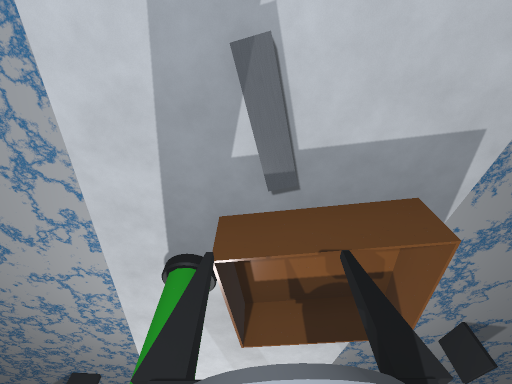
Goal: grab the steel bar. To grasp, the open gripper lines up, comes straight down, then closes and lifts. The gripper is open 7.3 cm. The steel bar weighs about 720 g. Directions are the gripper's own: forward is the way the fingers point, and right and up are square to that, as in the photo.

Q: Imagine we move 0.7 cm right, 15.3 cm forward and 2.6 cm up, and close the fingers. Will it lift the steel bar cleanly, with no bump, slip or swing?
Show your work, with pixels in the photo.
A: Open fingertips: (239, 124) and (308, 122)
Their height above the table: 0.8 cm
Way in: clear.
The fingers overlap it by 0.9 cm from their tips.
Width at the pads: 3.8 cm
Once gripped, the pads press on it about 10° from head-on.
Weight: about 720 g
Center of mass: (269, 123), 0.1 cm horizontally from the middle of where it's gripped
The pads can hold that.
Answer: Yes

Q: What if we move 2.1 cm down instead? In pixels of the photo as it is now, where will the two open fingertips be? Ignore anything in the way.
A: (217, 277) and (334, 276)

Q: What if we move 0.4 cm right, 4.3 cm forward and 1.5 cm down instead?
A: (230, 224) and (325, 222)
